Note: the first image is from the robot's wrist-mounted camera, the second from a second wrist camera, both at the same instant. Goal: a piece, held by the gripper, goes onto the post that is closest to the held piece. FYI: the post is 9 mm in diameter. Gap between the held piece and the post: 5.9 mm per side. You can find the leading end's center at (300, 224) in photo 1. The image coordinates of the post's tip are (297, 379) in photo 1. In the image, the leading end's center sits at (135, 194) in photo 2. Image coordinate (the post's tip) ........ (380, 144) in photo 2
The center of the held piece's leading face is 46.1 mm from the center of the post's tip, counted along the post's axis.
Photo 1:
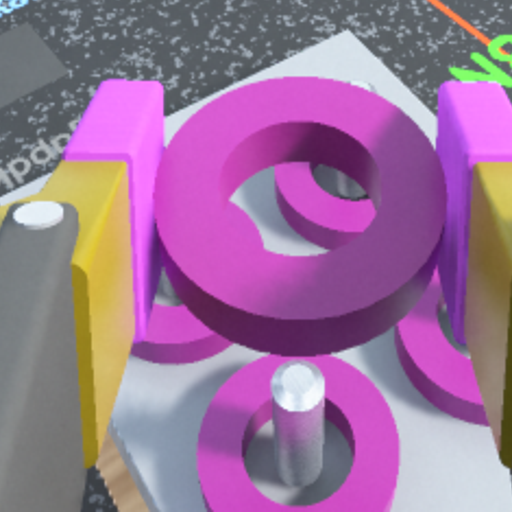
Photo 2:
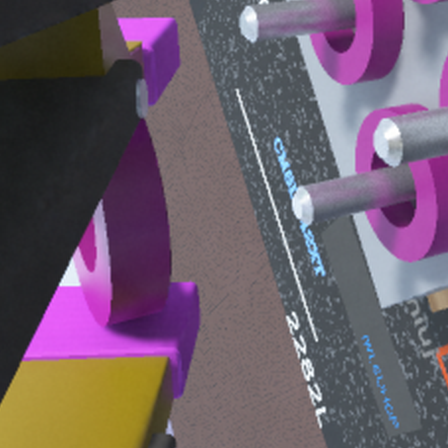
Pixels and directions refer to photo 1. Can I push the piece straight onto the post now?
Yes. It's lined up and straight, so push it straight on.
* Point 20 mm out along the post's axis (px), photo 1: (297, 317)
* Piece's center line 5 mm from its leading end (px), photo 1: (300, 202)
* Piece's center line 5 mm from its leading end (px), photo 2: (104, 201)
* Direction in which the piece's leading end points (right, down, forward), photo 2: [0.90, -0.15, 0.42]
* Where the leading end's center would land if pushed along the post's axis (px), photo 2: (384, 143)
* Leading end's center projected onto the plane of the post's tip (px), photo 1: (301, 387)
